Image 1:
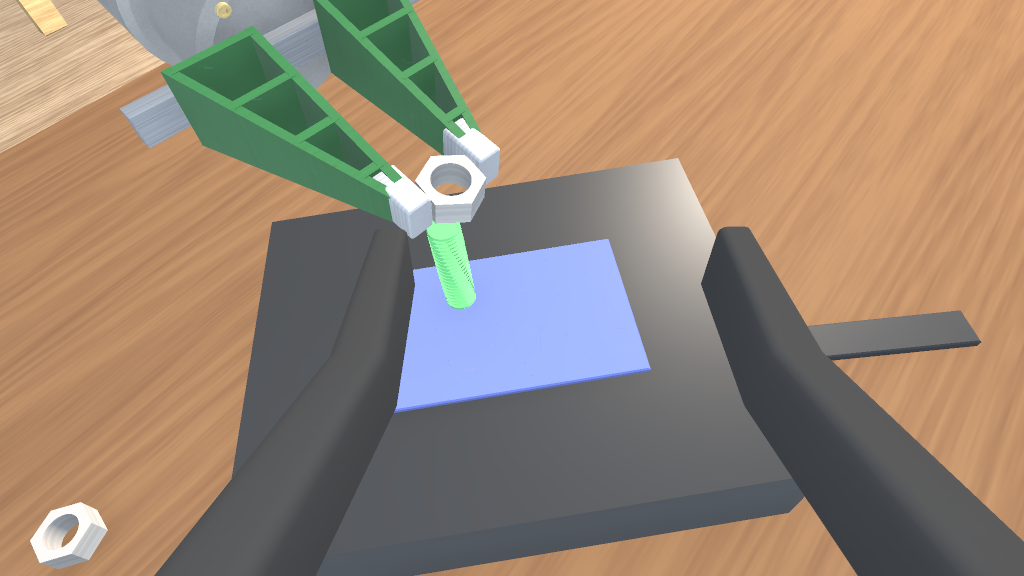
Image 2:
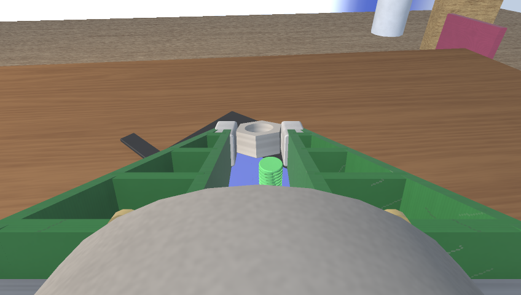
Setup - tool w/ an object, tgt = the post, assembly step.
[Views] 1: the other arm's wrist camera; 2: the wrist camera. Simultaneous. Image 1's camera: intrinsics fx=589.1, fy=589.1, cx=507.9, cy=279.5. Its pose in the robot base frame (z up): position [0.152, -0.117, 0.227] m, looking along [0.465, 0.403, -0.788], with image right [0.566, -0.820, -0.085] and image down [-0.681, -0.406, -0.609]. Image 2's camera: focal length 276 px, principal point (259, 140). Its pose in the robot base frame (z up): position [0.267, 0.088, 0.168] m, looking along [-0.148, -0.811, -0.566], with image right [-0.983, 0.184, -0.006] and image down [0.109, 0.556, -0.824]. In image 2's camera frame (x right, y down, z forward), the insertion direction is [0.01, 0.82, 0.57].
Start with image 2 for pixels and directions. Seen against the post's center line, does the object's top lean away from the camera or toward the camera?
away

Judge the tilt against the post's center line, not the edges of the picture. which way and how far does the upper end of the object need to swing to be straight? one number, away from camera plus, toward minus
-13.4°

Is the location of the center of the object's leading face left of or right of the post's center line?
left

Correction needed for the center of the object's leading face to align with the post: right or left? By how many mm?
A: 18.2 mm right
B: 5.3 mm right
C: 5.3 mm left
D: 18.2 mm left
B

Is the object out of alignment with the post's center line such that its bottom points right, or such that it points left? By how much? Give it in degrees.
right, 2.0 degrees
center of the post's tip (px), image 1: (443, 227)
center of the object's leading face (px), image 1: (450, 199)
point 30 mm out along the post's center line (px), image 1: (425, 157)
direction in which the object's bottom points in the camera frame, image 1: [-0.10, 0.49, 0.87]
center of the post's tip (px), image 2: (270, 163)
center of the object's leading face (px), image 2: (259, 148)
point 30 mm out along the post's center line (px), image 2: (272, 108)
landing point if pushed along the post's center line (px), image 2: (259, 163)
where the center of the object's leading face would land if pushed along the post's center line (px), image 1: (454, 218)
